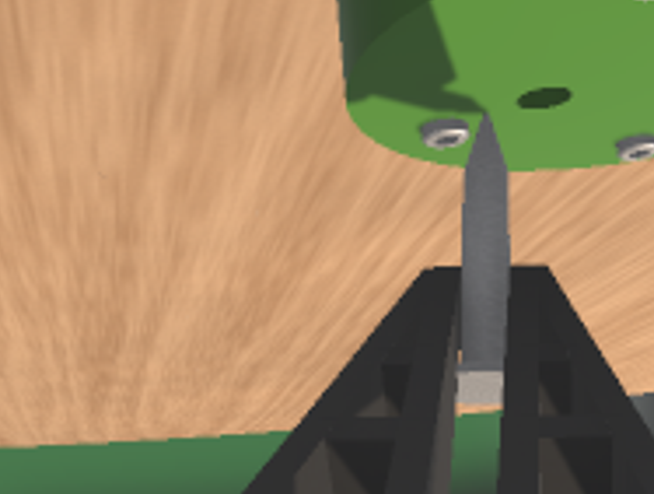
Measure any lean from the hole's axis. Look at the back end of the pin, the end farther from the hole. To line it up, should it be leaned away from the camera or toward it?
Away
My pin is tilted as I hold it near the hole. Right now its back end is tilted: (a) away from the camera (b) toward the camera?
b
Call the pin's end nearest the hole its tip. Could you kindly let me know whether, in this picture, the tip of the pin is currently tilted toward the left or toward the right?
The tip is tilted toward the right.
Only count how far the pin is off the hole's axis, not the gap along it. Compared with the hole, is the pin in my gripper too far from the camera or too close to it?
It's too far from the camera.
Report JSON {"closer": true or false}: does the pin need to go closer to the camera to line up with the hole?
{"closer": true}
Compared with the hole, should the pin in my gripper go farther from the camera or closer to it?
It should go closer to the camera.
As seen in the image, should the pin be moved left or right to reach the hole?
Right
